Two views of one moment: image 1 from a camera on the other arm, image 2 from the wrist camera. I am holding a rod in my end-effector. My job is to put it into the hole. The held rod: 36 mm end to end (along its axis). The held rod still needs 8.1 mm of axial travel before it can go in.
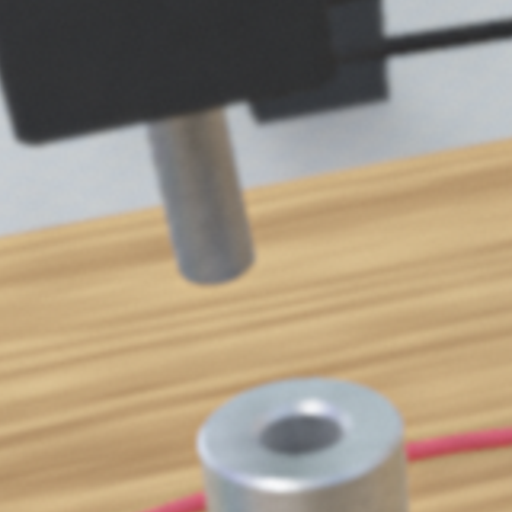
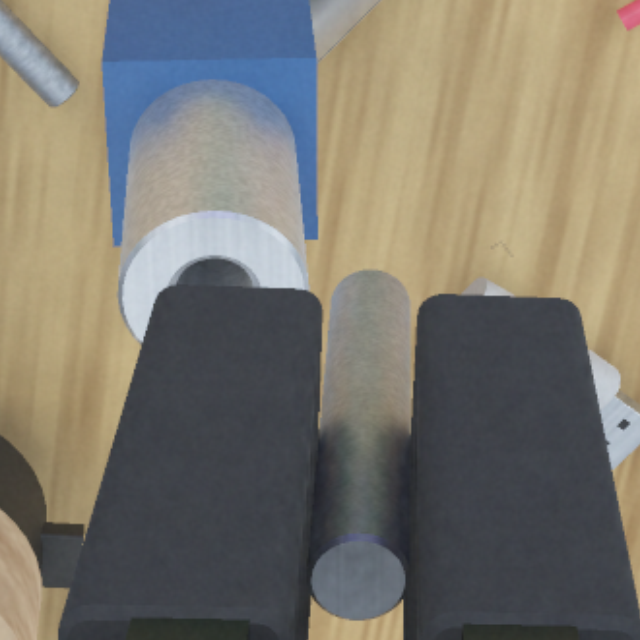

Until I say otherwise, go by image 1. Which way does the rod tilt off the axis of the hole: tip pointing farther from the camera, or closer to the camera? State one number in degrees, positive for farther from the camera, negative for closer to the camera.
6
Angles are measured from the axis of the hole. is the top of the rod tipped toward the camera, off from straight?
yes
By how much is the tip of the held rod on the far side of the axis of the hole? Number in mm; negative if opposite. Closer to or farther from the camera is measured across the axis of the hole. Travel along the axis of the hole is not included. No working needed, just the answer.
11
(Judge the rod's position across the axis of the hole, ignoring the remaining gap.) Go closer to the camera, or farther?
Closer.
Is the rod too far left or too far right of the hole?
left
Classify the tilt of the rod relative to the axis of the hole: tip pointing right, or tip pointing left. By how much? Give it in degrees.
right, 5 degrees
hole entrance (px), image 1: (300, 427)
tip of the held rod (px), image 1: (217, 265)
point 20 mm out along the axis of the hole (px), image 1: (274, 179)
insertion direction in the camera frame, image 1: [0.07, 0.84, 0.54]
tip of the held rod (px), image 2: (370, 303)
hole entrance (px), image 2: (214, 296)
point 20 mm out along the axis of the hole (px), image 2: (215, 443)
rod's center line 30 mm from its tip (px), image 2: (361, 522)
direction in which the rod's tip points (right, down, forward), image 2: [-0.07, -0.37, 0.93]
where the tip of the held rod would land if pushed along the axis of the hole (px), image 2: (362, 250)
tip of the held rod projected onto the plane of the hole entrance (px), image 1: (229, 359)
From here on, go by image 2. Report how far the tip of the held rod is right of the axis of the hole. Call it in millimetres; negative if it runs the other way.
12
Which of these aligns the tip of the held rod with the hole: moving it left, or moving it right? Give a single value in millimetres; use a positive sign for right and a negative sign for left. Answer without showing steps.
-12
